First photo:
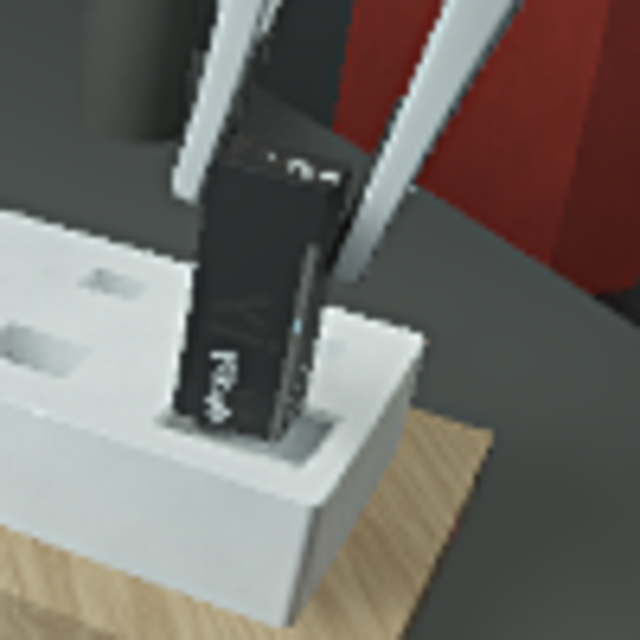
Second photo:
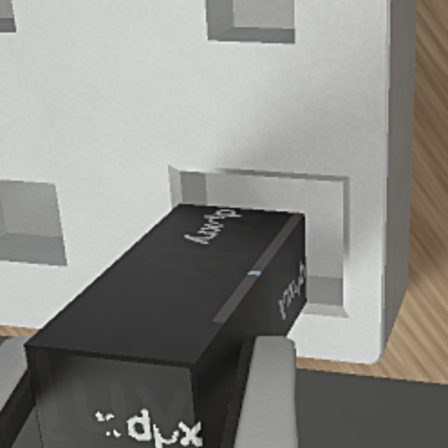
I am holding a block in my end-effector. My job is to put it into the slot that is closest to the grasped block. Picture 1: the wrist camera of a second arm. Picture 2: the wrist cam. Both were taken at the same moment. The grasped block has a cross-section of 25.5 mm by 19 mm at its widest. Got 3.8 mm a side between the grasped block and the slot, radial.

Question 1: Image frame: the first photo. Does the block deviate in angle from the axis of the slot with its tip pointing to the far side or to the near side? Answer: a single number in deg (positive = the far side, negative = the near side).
0
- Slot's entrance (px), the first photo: (250, 419)
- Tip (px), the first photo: (237, 412)
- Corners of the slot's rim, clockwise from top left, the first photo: (204, 375), (335, 417), (300, 468), (161, 421)
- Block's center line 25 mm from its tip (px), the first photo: (256, 312)
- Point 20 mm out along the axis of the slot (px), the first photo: (265, 341)
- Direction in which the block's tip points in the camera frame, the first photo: [-0.07, 0.89, 0.45]
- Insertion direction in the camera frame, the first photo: [-0.07, 0.89, 0.45]
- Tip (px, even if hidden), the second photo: (244, 252)
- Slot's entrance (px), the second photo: (260, 242)
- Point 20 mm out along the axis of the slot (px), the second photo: (227, 283)
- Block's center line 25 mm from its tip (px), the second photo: (200, 306)
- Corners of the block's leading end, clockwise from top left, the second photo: (183, 205), (302, 214), (304, 298), (190, 287)
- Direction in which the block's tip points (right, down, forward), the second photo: [0.21, -0.45, 0.87]
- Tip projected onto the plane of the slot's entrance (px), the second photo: (247, 248)
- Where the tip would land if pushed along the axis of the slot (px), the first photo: (236, 419)
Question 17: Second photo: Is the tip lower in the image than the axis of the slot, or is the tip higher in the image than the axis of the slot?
Lower
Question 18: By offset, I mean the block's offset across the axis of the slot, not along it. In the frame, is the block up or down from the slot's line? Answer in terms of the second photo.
It's down from the line in the frame.
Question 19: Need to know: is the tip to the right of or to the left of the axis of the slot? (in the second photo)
Left
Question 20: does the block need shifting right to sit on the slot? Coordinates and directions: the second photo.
yes
